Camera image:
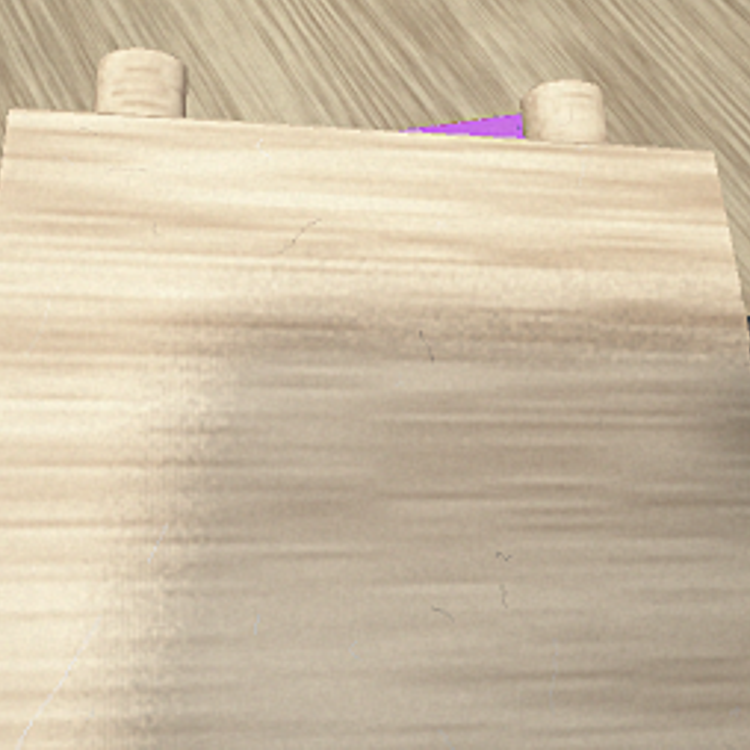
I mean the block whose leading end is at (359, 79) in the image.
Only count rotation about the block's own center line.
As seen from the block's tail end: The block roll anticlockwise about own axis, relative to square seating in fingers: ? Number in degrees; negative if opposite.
-13.1
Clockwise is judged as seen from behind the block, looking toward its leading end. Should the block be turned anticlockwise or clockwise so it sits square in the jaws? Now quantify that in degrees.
13.1 degrees anticlockwise
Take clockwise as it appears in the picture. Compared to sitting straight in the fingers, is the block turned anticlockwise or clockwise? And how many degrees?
13.1 degrees clockwise
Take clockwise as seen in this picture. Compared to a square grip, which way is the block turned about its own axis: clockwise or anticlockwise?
Clockwise
